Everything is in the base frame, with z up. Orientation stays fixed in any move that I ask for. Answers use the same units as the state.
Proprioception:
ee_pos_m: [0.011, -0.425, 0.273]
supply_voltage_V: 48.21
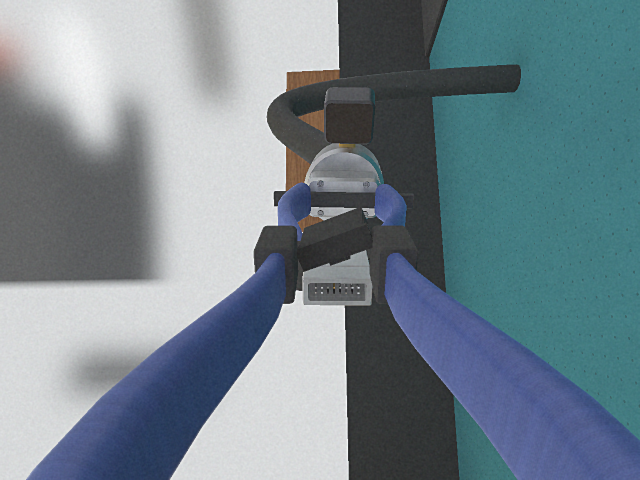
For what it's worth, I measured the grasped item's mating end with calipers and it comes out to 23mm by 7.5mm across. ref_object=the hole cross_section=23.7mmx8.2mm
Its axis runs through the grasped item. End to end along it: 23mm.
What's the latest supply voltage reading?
48.21 V
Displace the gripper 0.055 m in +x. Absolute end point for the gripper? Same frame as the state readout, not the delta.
[0.066, -0.425, 0.273]
